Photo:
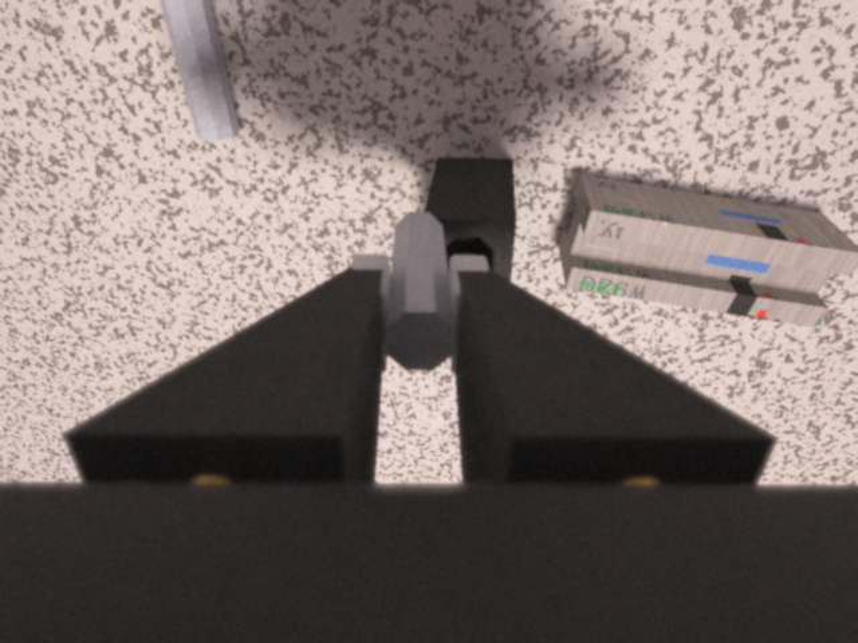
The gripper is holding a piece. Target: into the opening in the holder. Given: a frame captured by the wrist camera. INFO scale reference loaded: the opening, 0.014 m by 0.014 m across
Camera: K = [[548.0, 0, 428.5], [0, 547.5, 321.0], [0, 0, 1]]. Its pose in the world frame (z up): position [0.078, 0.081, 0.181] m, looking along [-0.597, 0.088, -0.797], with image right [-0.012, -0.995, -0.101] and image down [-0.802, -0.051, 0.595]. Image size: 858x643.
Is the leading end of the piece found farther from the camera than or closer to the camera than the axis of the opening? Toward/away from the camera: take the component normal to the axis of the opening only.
closer
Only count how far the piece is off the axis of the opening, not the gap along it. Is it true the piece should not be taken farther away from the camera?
No
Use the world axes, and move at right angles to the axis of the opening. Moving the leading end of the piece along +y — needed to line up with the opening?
no
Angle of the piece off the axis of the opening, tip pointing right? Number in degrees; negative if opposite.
-6
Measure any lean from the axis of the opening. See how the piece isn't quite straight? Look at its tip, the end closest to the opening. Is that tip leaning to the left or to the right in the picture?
Left
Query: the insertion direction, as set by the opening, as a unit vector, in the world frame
[0.00, 0.00, -1.00]
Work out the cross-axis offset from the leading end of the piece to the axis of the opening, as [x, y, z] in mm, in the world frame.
[-9.2, -13.3, 0.0]
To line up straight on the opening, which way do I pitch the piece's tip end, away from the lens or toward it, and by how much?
Toward the lens, 8°
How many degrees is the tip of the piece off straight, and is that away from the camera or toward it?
8°, away from the camera
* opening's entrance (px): [467, 260]
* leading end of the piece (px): [418, 234]
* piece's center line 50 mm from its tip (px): [419, 329]
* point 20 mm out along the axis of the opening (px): [464, 300]
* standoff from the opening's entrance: 3.2 mm
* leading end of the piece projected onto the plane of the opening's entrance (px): [420, 229]
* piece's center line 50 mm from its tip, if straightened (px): [389, 353]
